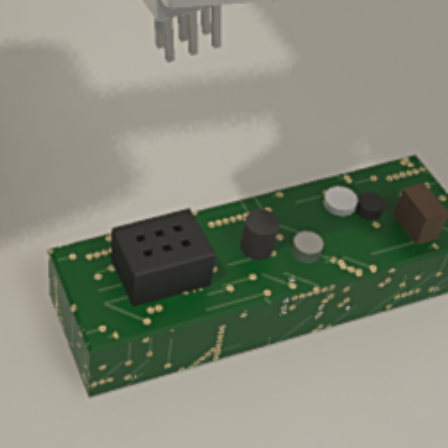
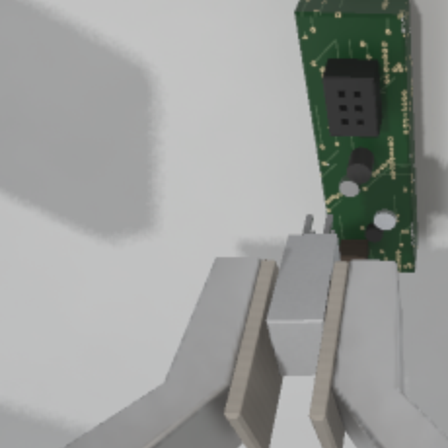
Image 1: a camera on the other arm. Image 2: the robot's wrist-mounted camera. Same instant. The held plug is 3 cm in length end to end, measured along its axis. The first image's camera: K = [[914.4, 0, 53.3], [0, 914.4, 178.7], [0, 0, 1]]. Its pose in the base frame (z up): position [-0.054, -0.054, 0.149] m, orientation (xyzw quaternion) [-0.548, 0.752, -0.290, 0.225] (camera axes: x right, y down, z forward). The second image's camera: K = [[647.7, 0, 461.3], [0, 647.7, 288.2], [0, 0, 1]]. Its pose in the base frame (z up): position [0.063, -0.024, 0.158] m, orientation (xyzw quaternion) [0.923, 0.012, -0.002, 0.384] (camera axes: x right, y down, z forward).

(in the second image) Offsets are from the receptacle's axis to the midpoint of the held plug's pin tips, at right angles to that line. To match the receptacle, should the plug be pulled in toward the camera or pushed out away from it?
Pulled in
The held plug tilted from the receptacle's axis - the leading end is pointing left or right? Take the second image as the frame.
left
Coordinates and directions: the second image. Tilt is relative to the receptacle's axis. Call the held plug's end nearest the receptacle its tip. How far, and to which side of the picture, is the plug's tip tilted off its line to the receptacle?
2.1° to the left
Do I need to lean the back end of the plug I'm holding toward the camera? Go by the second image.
No.
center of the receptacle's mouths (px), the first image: [163, 239]
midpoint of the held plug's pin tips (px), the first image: [188, 45]
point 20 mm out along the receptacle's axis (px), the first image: [171, 159]
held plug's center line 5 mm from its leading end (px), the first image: [187, 16]
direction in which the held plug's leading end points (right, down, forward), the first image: [0.13, 0.70, 0.70]
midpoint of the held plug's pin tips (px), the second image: [322, 232]
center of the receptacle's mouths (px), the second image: [351, 109]
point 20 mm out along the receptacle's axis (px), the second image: [338, 159]
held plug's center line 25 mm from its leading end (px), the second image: [304, 327]
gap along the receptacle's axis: 42.4 mm
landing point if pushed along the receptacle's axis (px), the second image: [352, 112]
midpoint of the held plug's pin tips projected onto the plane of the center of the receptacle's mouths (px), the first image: [166, 237]
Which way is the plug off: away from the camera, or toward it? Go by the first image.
away
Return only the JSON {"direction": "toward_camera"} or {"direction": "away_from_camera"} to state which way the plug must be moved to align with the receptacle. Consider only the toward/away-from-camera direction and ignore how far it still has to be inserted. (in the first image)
{"direction": "toward_camera"}
